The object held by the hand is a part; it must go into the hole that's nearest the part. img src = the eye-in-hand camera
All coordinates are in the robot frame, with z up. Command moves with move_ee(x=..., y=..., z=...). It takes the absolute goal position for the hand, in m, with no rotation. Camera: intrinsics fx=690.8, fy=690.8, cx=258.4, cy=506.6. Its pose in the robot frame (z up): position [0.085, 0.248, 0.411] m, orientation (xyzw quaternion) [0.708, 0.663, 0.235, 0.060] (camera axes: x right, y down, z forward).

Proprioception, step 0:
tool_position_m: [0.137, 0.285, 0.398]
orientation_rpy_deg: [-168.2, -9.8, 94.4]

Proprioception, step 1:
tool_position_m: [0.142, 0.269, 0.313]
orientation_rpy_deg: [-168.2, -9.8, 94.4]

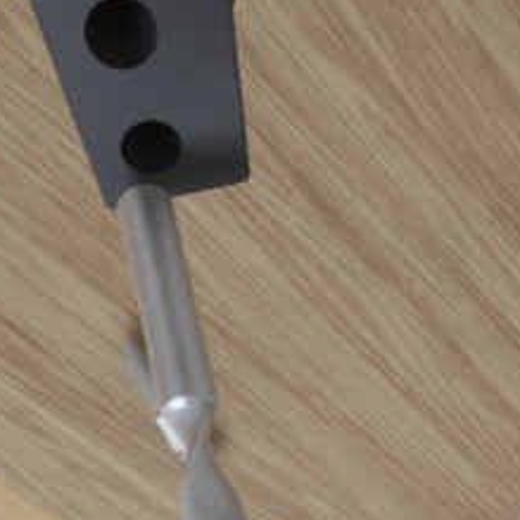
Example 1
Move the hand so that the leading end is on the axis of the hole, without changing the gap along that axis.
move_ee(x=0.137, y=0.271, z=0.317)
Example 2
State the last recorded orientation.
[-168.2, -9.8, 94.4]
